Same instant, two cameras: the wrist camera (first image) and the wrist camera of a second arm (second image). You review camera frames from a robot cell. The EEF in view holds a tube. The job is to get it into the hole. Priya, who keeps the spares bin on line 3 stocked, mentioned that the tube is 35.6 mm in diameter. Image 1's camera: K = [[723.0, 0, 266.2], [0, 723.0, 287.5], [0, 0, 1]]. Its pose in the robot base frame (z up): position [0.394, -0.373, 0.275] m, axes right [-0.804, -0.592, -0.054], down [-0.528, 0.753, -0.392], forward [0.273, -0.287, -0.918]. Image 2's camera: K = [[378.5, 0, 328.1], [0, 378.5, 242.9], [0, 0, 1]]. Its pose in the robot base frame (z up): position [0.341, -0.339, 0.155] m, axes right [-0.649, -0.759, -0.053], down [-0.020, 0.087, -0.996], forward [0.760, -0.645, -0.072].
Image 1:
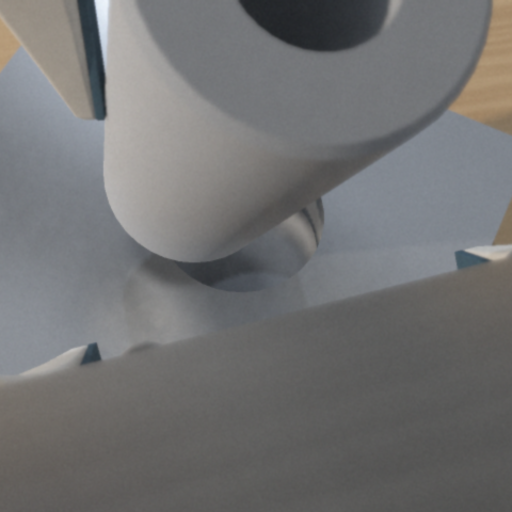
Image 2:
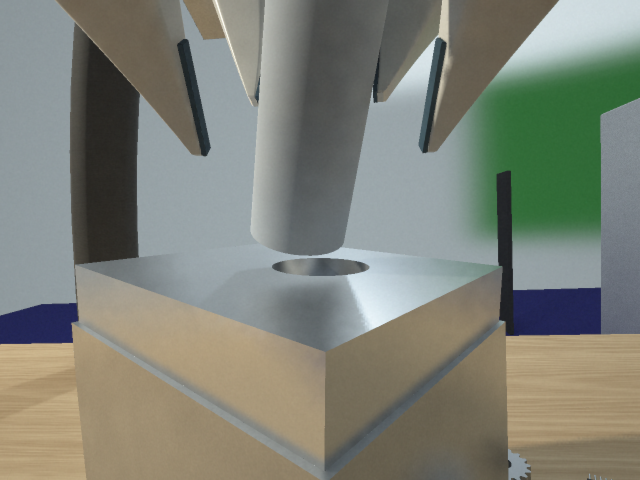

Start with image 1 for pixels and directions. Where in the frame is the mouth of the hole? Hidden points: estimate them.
x=241, y=214
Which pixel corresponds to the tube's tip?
x=193, y=175
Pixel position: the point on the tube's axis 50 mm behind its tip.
x=239, y=93
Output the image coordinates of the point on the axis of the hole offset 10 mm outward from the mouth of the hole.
x=240, y=192
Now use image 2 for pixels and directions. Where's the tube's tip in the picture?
x=298, y=233
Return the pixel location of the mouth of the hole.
x=320, y=265
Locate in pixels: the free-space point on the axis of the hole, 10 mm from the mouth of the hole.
x=321, y=239
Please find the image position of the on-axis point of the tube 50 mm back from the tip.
x=315, y=93
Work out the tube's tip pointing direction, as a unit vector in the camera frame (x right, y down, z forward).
[-0.15, 0.89, 0.44]
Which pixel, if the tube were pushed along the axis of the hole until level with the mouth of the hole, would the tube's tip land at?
x=298, y=263
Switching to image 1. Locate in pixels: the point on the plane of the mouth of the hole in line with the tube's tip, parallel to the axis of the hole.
x=197, y=202
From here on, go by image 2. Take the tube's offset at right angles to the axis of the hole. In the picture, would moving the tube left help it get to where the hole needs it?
No
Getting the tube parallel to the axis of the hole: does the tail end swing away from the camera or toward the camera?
Away
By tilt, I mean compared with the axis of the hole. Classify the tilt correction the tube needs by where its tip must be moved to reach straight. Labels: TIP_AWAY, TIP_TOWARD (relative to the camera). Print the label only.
TIP_TOWARD
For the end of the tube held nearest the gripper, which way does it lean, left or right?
right
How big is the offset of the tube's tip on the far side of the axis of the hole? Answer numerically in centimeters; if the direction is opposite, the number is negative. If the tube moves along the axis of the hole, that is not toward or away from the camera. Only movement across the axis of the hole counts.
0.54
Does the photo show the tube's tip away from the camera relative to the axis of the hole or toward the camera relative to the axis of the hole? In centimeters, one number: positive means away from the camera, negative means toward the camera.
0.54
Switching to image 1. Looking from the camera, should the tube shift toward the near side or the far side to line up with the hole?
Near side
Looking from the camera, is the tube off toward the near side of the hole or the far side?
Far side
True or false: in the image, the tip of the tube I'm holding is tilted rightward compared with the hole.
False
